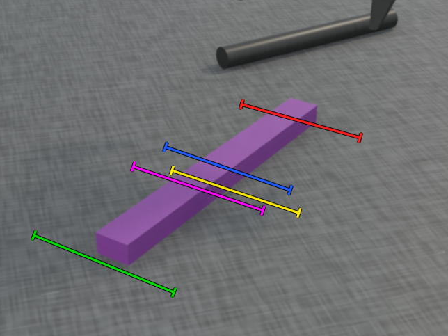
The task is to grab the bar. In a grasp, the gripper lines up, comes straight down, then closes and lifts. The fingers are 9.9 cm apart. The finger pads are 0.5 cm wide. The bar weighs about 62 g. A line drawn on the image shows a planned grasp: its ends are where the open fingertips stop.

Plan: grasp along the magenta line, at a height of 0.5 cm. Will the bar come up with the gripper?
Yes
